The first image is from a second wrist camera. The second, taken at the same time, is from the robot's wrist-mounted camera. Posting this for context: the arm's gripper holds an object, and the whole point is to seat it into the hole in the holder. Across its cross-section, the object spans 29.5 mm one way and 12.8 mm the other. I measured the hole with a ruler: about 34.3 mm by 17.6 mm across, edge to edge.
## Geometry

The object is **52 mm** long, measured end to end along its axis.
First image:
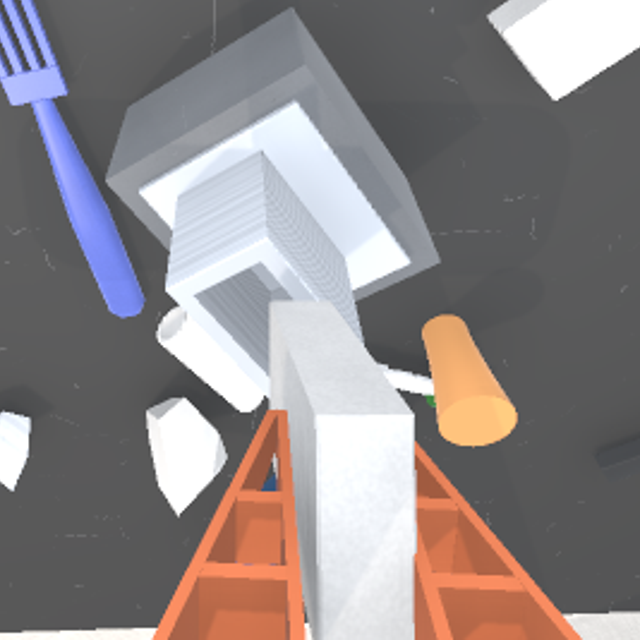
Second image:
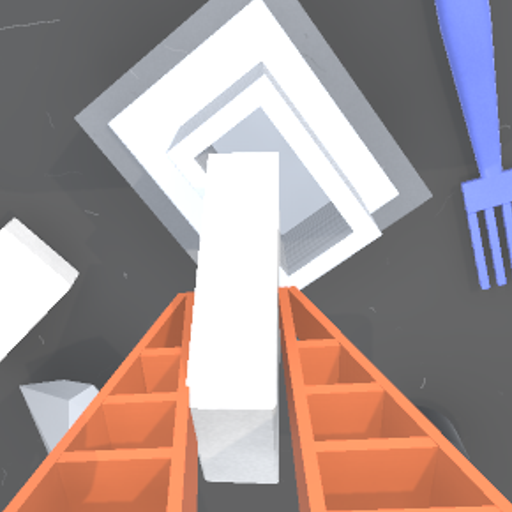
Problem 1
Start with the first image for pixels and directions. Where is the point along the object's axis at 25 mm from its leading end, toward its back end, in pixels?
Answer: [324, 433]

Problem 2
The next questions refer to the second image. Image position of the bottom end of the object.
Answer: [247, 205]

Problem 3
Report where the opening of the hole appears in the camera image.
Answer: [275, 195]

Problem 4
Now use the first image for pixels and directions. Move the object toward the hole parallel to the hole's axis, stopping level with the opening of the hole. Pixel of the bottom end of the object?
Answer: [295, 330]

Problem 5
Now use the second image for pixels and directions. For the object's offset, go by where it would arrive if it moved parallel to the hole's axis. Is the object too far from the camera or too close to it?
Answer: Too close to the camera, by 1.3 mm.

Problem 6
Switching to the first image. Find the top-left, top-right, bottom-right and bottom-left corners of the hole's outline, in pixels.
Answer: [192, 295], [261, 261], [341, 356], [276, 385]

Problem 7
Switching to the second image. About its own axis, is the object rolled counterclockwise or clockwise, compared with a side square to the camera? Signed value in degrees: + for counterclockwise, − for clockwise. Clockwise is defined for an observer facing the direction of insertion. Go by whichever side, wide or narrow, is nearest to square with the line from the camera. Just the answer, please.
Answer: 5

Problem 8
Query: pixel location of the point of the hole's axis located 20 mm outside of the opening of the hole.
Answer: [278, 223]

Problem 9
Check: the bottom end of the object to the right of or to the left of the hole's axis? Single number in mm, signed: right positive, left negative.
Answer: -5.9

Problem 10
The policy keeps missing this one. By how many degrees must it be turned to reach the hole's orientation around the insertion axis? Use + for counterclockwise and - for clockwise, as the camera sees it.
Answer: 35°

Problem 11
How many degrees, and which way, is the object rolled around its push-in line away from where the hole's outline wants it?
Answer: 35° clockwise.

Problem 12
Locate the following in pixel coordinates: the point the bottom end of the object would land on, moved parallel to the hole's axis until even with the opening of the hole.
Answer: [247, 191]

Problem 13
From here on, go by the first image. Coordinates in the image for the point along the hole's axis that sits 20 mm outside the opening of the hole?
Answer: [274, 410]

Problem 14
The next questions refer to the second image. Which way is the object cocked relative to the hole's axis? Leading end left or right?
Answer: Right

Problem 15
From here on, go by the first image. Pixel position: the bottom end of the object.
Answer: [300, 373]

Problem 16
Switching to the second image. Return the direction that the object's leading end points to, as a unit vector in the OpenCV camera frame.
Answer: [0.08, -0.81, 0.59]

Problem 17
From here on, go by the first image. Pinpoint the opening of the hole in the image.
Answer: [269, 326]

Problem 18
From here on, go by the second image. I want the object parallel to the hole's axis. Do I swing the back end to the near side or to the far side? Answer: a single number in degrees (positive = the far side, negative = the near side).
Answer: -31

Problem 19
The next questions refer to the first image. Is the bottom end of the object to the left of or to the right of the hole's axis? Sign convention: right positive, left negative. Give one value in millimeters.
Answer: 5.8

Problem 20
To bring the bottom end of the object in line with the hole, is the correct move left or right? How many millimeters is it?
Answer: 5.8 mm left
